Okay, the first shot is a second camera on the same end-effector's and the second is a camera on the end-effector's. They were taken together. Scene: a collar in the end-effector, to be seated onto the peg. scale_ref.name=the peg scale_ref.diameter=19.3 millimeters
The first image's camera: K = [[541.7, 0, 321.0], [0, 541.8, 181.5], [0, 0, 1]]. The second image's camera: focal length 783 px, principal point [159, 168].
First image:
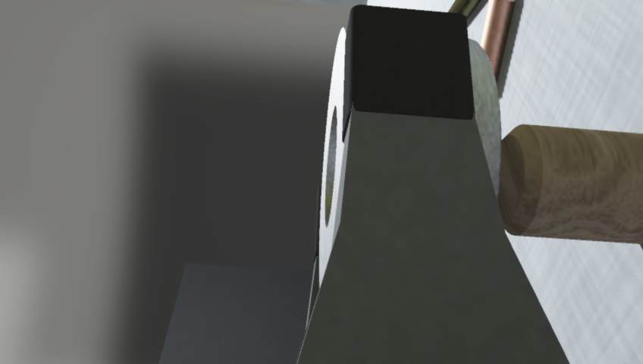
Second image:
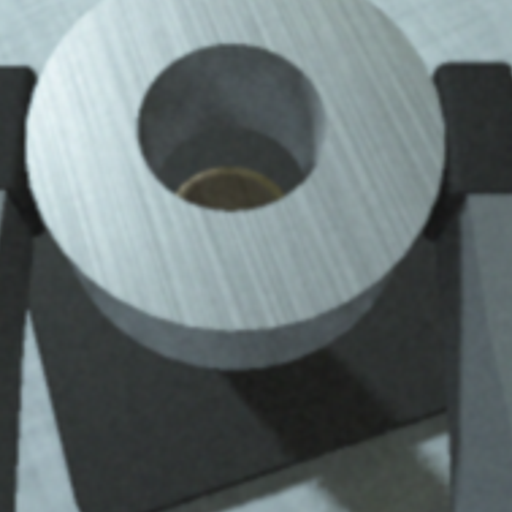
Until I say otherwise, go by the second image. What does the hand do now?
It's lined up and straight, so slide it straight on.
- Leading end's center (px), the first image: [450, 175]
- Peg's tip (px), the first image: [505, 179]
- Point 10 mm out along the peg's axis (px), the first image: [448, 174]
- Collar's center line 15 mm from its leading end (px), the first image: [363, 169]
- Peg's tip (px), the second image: [230, 221]
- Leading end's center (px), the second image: [230, 196]
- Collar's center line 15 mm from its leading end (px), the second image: [230, 146]
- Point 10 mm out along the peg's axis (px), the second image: [230, 195]
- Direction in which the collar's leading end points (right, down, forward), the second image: [0.08, 0.42, 0.91]
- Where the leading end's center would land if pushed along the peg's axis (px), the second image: [230, 222]
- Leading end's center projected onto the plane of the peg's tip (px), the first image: [505, 179]
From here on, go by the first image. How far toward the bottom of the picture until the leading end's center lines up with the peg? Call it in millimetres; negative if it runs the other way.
0.0
